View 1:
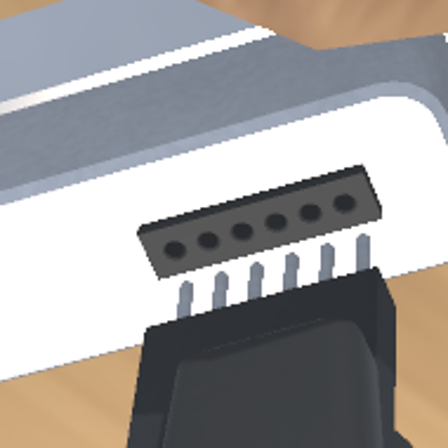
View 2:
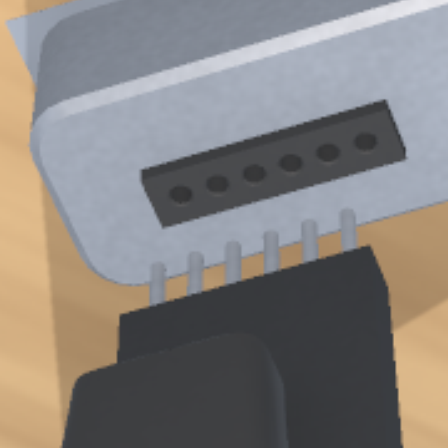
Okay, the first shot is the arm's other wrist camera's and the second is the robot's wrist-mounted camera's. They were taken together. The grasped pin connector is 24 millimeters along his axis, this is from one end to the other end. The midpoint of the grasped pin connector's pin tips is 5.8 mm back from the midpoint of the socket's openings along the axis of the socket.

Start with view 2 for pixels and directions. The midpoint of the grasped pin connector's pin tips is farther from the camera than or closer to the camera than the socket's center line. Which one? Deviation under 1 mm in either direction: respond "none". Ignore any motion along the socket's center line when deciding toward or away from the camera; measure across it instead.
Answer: Farther

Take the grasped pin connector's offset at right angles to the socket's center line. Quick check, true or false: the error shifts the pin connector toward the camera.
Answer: False

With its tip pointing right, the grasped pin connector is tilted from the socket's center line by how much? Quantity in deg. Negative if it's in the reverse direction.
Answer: -0.5

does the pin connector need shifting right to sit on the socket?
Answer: yes

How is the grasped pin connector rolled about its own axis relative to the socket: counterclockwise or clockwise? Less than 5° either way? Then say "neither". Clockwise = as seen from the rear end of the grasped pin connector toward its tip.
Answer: neither
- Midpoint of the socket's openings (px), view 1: (259, 227)
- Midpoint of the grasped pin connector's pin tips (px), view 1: (274, 262)
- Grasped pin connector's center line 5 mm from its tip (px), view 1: (270, 309)
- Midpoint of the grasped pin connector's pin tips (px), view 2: (252, 241)
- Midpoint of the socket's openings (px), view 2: (272, 170)
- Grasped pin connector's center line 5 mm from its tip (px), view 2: (253, 292)
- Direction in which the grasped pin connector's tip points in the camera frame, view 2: [0.03, -0.51, 0.86]
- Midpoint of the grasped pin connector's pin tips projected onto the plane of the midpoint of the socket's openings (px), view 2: (251, 186)
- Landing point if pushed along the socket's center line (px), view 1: (278, 212)

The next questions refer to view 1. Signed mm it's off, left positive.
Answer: -1.2 mm

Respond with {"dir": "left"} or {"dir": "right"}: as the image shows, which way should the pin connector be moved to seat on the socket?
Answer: {"dir": "left"}
